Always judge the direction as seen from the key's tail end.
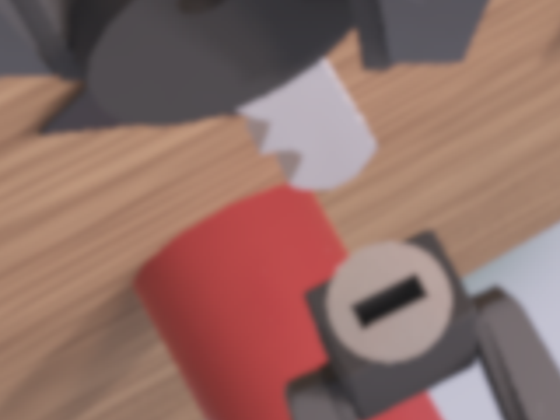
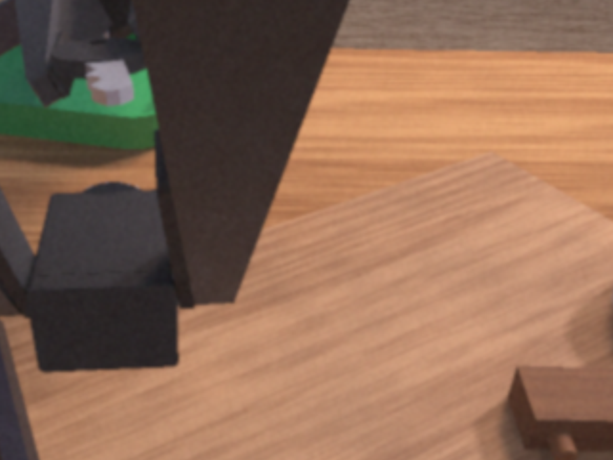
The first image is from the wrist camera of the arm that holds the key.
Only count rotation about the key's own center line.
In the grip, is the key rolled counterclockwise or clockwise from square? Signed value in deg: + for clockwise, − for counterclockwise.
-26
